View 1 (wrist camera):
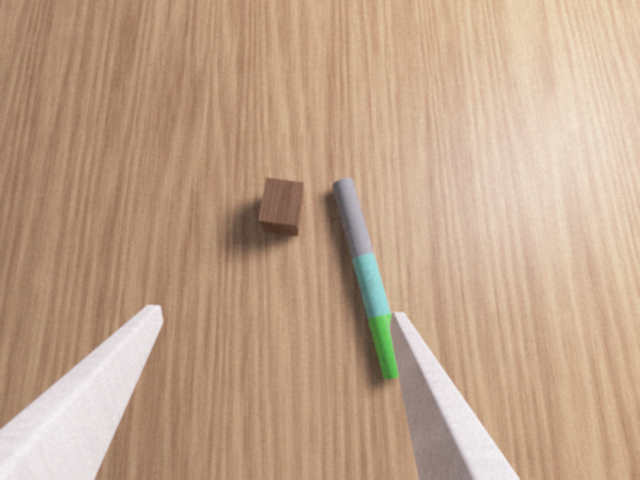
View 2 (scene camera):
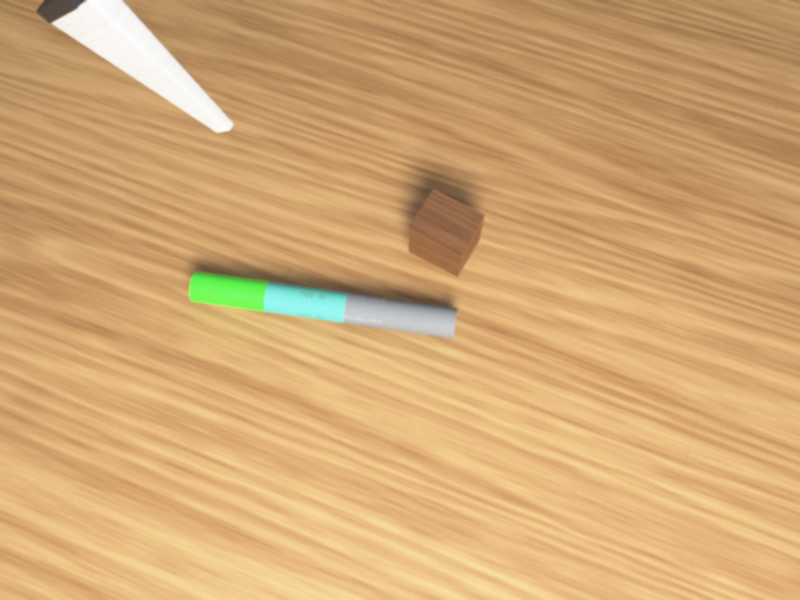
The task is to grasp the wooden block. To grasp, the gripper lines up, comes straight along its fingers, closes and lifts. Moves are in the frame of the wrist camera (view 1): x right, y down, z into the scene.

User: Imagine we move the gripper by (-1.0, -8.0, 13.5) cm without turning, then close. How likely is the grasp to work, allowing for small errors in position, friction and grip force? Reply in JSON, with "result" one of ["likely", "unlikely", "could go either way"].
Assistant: {"result": "could go either way"}
